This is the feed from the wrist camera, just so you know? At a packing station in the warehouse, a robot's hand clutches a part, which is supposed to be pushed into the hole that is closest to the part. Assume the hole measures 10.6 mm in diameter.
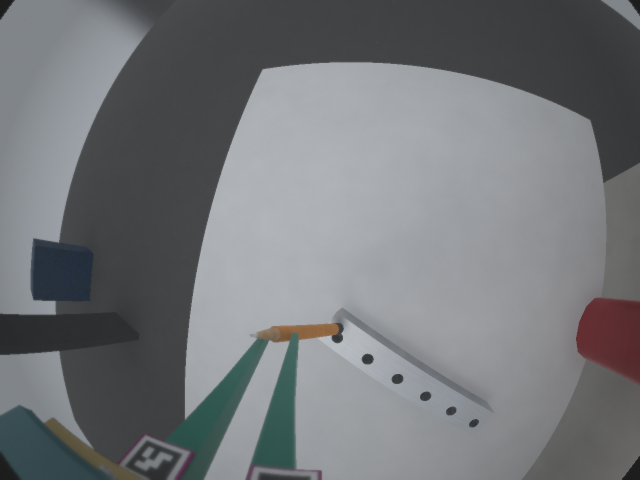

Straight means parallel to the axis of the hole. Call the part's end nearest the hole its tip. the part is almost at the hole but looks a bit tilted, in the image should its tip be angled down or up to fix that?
its tip should be angled up.
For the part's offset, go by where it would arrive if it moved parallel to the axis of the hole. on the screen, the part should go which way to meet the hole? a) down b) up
a
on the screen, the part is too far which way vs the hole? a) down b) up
b
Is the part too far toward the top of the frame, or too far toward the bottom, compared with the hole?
Too far toward the top
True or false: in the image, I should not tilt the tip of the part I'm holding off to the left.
False
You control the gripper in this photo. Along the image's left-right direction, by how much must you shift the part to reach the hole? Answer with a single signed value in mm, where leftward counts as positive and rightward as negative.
+1.9 mm
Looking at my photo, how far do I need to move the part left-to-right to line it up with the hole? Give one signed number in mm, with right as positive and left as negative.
-1.9 mm
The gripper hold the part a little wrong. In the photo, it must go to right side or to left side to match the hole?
Left side
